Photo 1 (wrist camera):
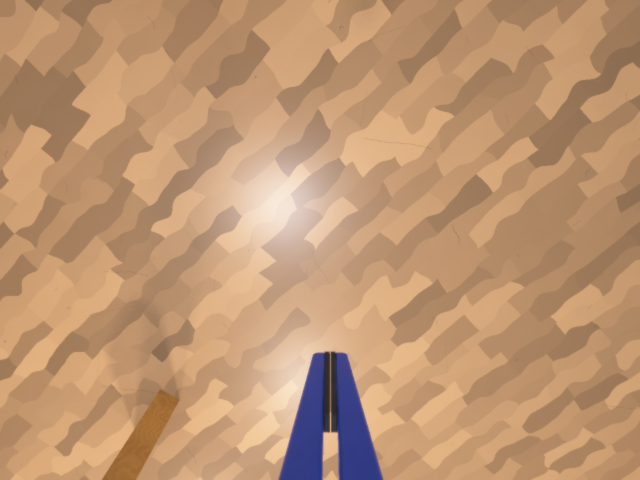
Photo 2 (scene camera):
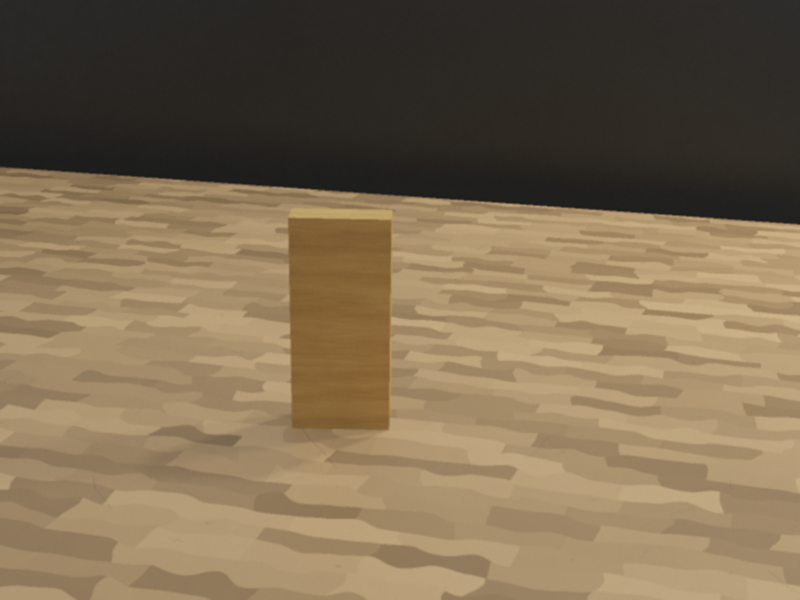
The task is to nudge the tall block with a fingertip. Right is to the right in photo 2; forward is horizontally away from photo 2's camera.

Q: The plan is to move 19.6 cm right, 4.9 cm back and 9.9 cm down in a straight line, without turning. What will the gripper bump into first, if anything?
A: The tall block
